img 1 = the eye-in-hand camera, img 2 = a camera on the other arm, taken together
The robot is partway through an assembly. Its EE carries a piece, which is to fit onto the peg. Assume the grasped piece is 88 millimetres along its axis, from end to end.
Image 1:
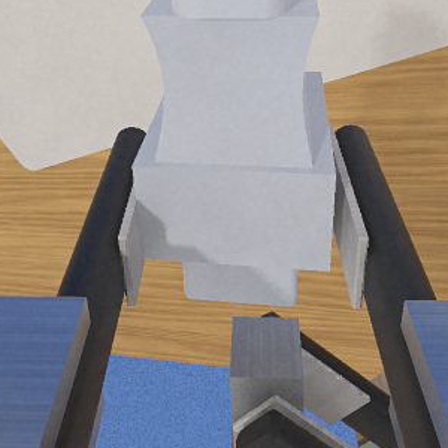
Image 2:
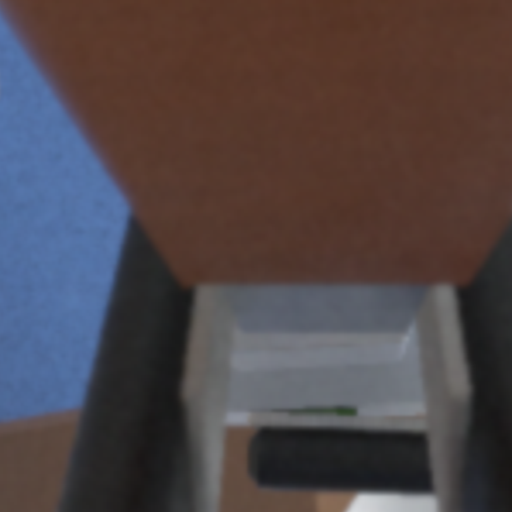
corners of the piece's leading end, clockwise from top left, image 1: x=199, y=223, x=295, y=229, x=296, y=308, x=183, y=299

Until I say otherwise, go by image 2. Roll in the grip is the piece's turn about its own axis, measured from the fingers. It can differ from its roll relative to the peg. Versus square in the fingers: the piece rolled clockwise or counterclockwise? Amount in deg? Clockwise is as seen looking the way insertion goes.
5° clockwise
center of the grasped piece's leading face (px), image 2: x=307, y=250

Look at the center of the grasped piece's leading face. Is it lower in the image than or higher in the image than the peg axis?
higher

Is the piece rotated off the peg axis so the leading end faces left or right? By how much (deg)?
1° left
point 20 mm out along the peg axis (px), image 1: x=264, y=290

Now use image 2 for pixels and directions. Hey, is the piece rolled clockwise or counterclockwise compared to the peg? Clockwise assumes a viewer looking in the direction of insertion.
clockwise
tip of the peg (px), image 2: x=324, y=251
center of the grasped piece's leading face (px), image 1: x=243, y=261
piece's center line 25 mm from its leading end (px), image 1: x=241, y=181
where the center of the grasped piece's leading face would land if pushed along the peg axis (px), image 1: x=246, y=338
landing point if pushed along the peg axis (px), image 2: x=304, y=207
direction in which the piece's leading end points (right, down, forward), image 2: [-0.05, -0.39, -0.92]
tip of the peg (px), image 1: x=265, y=345

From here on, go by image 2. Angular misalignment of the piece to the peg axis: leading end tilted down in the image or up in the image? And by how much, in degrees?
1° up

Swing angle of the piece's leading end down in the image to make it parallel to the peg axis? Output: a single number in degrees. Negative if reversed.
1
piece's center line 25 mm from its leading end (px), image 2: x=313, y=282

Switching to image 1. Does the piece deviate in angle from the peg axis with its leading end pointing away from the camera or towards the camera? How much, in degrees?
1° away

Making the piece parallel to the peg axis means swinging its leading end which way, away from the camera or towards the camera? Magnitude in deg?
1° towards

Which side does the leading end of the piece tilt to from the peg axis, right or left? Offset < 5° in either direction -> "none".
none

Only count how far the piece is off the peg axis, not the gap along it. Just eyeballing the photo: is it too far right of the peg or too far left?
It's too far left.

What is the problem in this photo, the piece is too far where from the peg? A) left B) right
A
